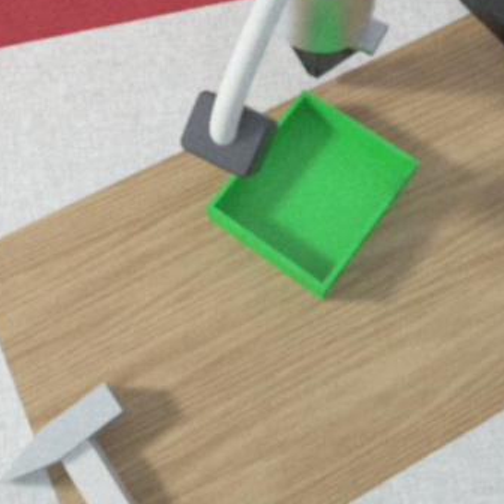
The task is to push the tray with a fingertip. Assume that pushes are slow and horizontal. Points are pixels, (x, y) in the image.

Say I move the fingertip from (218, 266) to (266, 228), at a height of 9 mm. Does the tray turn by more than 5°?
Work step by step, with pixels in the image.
In the image, it goes mostly right.
The center of mass is at (312, 193).
The push's line passes through the center of mass.
Pushing right, through the center of mass, slides it with almost no turn.
Answer: No.
